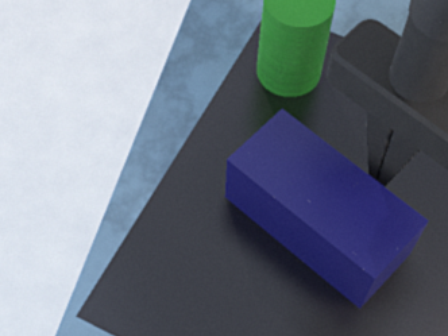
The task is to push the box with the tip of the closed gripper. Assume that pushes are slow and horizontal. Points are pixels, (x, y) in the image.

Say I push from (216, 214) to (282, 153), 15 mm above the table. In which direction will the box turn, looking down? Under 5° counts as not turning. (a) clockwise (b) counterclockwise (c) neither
a
